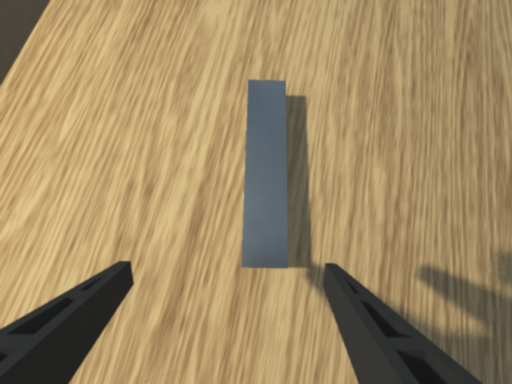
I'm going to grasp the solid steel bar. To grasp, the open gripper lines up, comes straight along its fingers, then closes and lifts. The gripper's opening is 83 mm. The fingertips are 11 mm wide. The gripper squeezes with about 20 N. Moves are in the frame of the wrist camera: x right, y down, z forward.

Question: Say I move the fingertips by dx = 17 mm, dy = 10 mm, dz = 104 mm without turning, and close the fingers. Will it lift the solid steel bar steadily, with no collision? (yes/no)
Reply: no
